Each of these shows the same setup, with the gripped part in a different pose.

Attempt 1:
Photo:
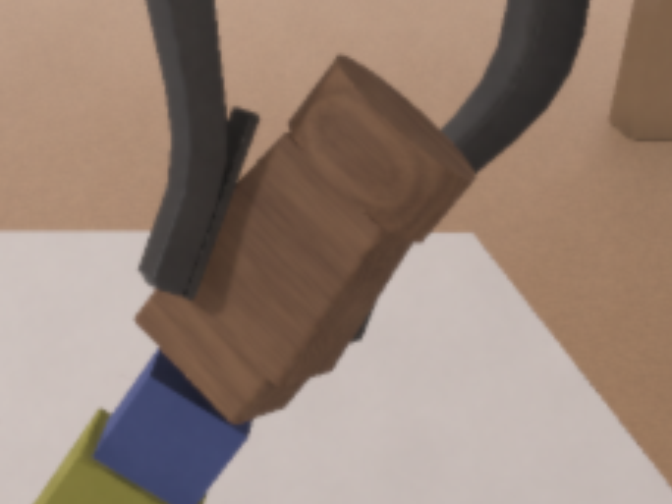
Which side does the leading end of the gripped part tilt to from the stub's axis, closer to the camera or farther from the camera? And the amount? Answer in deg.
Closer, 1°
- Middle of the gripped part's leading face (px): (210, 364)
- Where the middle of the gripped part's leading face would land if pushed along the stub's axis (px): (197, 382)
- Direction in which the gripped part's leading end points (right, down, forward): [-0.58, 0.68, 0.46]

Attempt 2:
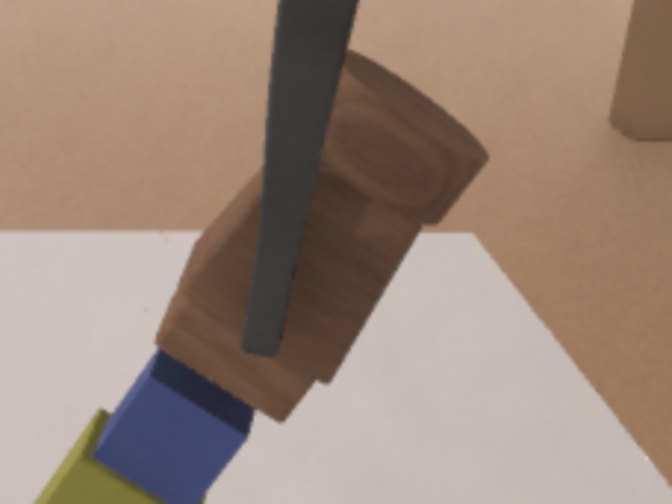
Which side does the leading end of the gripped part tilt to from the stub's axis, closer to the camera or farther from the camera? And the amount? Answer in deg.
0°
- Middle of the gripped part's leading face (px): (226, 359)
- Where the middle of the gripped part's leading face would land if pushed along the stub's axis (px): (205, 387)
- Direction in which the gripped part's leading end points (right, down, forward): [-0.54, 0.69, 0.48]

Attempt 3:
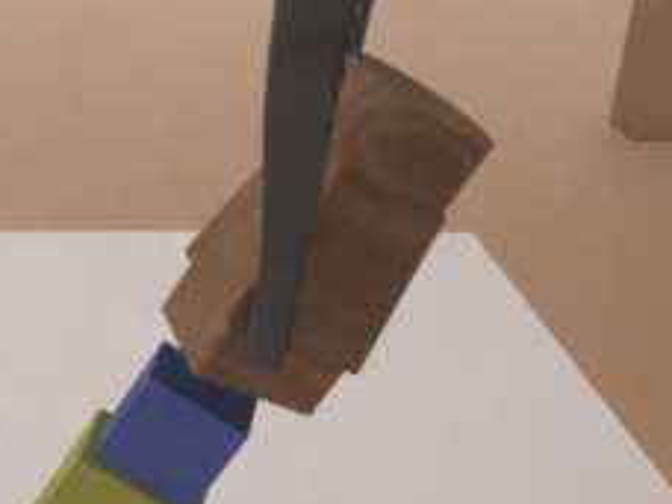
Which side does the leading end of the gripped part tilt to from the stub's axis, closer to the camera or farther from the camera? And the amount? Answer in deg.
Closer, 5°
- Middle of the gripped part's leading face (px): (235, 362)
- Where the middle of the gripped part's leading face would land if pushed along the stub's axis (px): (210, 396)
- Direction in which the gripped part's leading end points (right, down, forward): [-0.56, 0.72, 0.41]

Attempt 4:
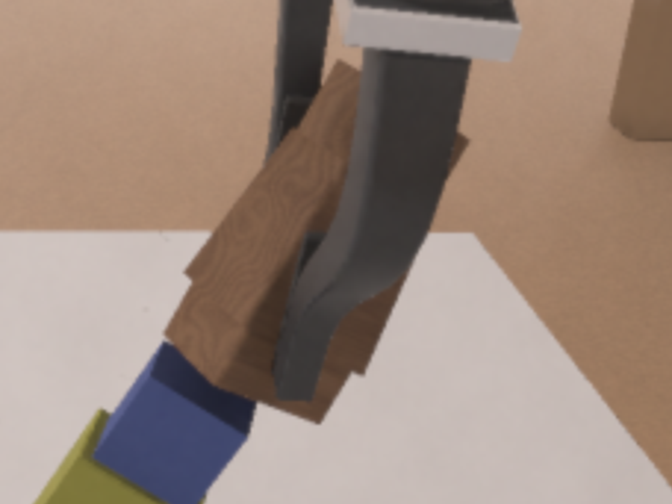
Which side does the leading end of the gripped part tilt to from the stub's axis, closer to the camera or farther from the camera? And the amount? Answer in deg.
Closer, 15°
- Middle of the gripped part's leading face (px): (241, 379)
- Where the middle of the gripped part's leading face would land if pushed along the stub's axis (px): (225, 401)
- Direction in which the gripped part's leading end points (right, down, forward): [-0.50, 0.83, 0.24]
